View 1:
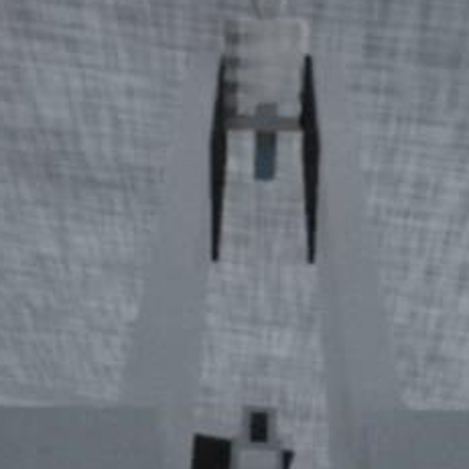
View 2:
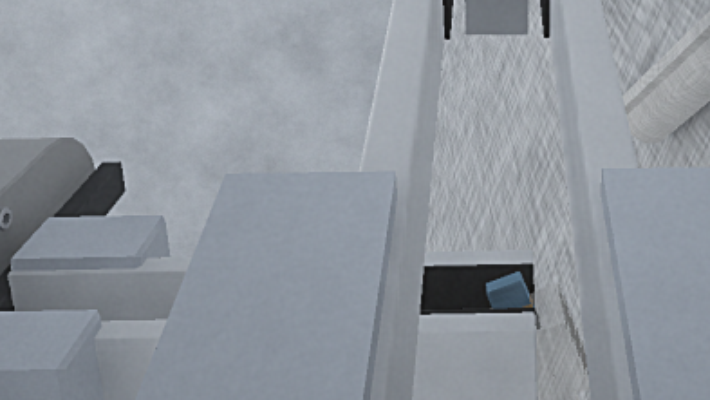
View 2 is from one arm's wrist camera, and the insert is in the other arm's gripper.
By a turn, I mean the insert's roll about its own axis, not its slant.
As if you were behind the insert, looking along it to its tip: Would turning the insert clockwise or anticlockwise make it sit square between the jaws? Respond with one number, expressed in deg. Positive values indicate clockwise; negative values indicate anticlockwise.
-5

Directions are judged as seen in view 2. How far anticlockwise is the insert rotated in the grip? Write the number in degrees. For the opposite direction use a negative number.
5

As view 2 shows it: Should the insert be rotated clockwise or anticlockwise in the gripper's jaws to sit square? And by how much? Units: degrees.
5 degrees clockwise
